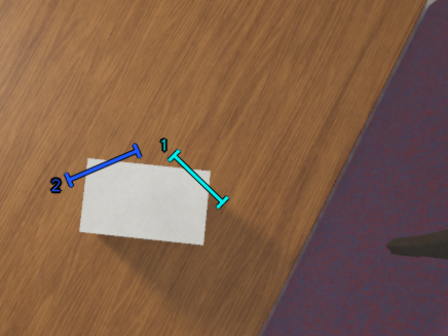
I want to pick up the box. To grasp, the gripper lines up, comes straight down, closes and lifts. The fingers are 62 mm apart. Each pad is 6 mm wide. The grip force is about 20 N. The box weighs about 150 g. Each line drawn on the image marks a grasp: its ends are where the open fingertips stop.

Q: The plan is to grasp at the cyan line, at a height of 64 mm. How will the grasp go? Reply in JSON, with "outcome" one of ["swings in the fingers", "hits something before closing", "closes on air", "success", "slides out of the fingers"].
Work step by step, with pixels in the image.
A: Open fingertips: (174, 155) and (222, 202)
Way in: clear.
The fingers overlap it by 26 mm from their tips.
They meet a corner or a slope.
That's too steep for friction to hold.
Answer: {"outcome": "slides out of the fingers"}
